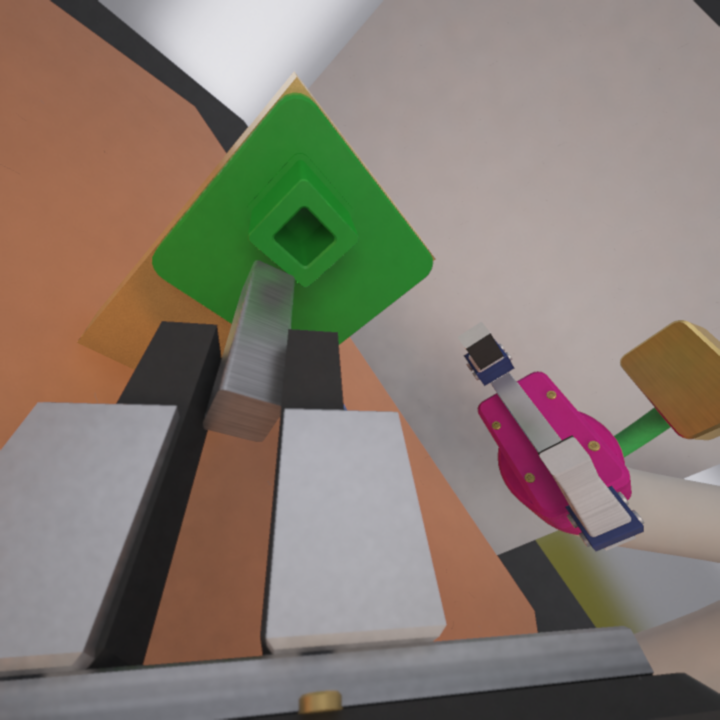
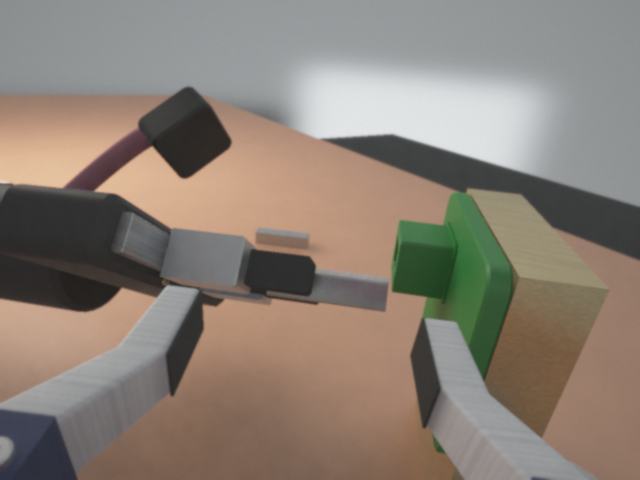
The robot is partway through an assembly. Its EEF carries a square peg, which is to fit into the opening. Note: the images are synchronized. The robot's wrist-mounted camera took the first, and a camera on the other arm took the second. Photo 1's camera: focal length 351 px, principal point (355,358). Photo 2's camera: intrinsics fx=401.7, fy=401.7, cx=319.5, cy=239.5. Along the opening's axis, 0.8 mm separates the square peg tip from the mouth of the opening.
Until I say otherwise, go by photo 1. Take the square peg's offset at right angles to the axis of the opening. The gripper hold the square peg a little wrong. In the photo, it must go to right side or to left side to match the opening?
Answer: Right side
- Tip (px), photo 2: (387,294)
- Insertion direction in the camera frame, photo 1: [-0.16, -0.66, 0.73]
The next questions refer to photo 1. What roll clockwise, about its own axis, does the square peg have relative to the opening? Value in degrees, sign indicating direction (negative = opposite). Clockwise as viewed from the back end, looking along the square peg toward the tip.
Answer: -18.8
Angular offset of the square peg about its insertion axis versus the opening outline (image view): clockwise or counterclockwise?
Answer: counterclockwise
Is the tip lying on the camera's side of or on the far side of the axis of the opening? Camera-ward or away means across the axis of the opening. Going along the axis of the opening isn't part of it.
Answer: Far side
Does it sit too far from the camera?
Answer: Yes.
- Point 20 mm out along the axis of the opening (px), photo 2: (356,249)
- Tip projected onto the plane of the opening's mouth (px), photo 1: (268,284)
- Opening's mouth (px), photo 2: (395,254)
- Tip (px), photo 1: (268,285)
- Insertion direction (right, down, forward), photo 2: [0.99, 0.13, -0.10]
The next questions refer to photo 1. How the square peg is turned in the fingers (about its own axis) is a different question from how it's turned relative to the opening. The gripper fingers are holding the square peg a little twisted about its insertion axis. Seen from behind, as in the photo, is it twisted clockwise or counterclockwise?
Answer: Clockwise
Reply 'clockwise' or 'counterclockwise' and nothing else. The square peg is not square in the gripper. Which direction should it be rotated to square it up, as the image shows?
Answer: counterclockwise
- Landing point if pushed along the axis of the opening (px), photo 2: (388,294)
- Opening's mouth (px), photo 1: (304,239)
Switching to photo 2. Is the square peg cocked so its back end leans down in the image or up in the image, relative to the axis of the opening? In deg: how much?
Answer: 0.8 degrees down
